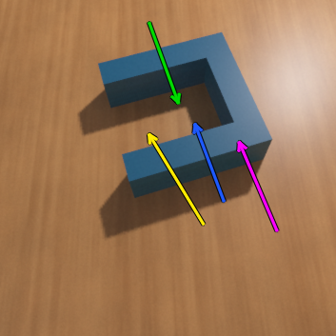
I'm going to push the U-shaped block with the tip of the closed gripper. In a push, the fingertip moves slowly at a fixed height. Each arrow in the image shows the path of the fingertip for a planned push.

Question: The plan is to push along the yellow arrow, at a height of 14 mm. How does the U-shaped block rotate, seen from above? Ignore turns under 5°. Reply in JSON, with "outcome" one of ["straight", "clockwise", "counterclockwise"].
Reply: {"outcome": "clockwise"}
